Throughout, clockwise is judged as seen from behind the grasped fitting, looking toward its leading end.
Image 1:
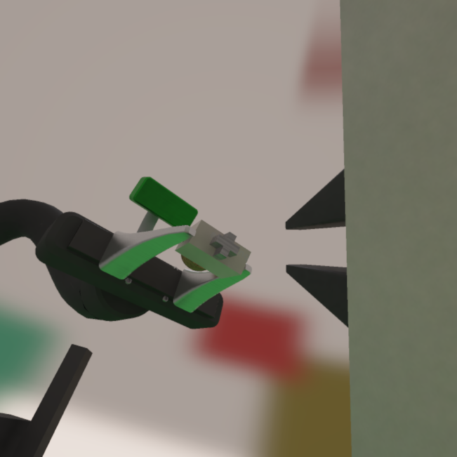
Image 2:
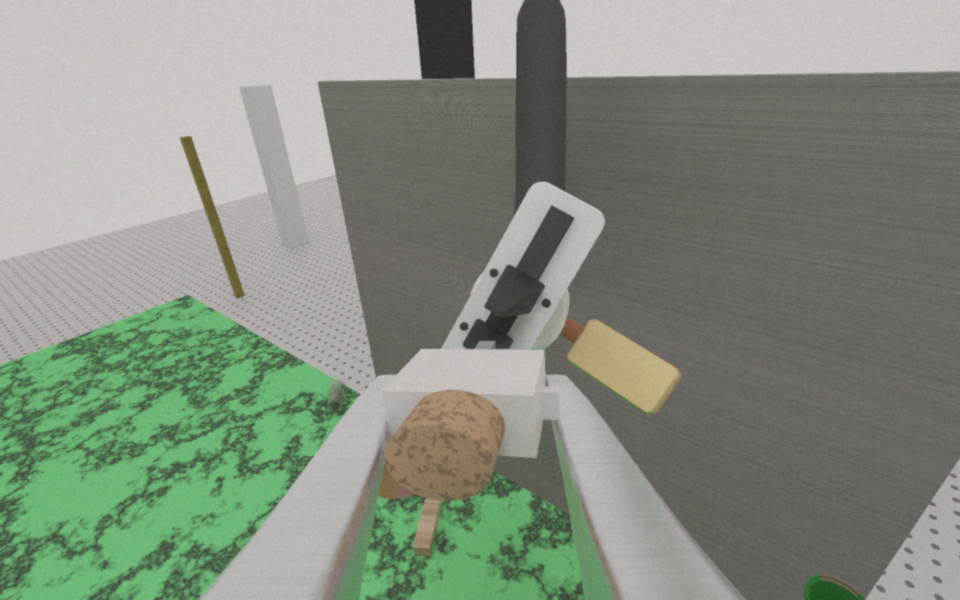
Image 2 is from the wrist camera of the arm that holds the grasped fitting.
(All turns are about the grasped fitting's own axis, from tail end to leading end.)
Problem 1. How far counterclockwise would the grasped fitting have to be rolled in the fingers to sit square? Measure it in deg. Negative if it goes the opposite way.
-4.6
